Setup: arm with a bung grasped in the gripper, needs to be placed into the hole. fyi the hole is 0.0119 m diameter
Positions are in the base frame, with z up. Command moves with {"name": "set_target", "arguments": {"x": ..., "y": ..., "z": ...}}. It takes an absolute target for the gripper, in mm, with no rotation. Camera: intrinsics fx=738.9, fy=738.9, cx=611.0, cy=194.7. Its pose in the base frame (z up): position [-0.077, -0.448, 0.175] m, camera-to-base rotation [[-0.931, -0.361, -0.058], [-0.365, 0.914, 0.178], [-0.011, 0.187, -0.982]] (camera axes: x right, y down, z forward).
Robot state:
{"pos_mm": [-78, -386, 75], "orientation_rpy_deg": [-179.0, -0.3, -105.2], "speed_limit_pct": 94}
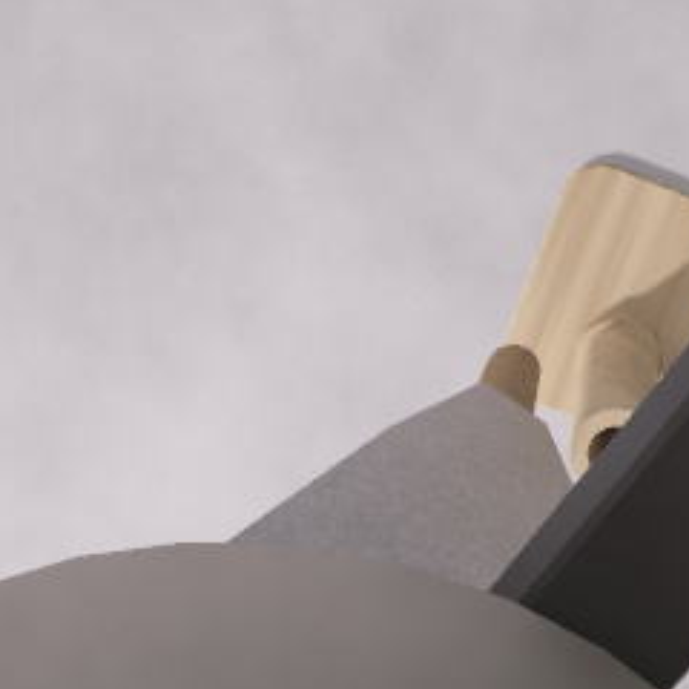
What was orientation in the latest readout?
[-179.0, -0.3, -105.2]
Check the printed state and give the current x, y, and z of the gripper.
[-78, -386, 75]
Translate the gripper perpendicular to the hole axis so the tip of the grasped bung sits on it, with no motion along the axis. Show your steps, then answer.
Now at [-78, -386, 75]
Move by [-25, 9, 0]
x: -78 - 25 = -103
y: -386 + 9 = -377
z: 75 + 0 = 75
=> {"name": "set_target", "arguments": {"x": -103, "y": -377, "z": 75}}
